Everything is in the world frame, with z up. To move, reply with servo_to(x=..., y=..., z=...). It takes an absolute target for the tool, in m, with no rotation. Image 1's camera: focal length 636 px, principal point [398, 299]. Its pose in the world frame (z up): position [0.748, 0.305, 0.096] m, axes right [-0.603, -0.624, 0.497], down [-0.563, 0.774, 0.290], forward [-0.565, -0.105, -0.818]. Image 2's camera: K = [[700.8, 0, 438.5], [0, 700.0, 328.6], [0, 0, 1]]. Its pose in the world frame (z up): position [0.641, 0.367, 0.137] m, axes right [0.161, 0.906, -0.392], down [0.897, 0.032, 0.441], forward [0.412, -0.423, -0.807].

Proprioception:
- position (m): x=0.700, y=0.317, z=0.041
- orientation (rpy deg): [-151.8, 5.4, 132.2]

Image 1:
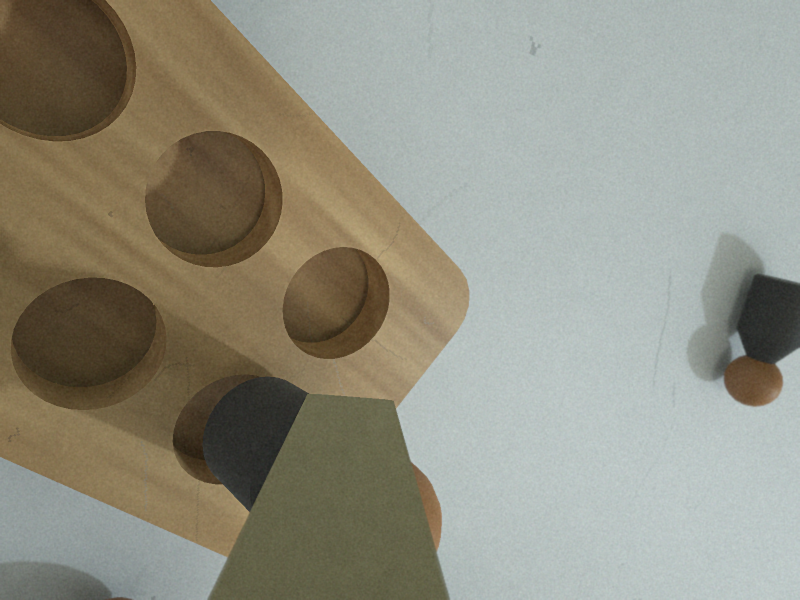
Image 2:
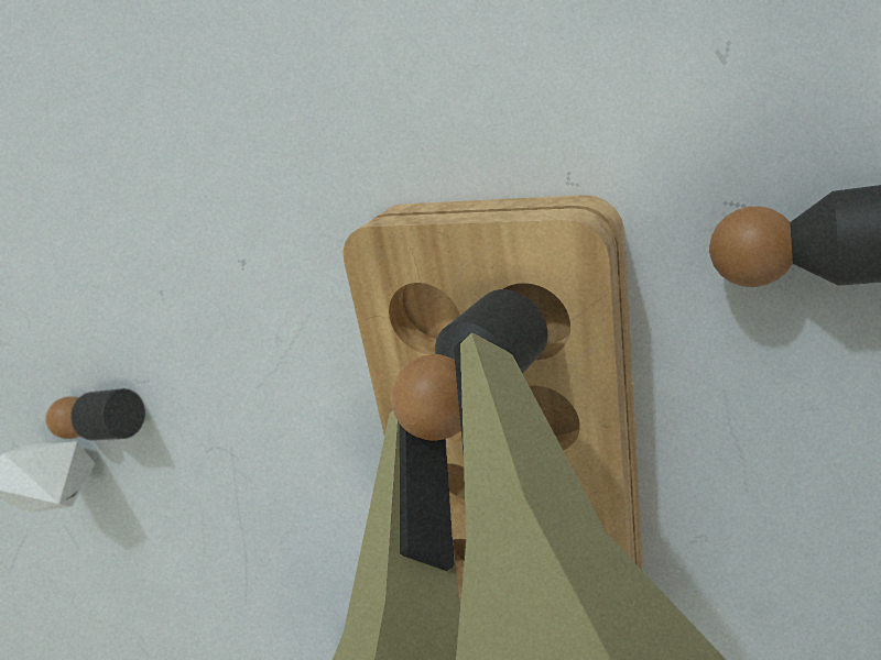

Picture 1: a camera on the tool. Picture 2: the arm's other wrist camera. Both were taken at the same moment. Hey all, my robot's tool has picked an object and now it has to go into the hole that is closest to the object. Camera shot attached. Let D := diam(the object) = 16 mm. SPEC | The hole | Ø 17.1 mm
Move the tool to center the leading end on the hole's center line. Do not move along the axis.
servo_to(x=0.701, y=0.319, z=0.041)
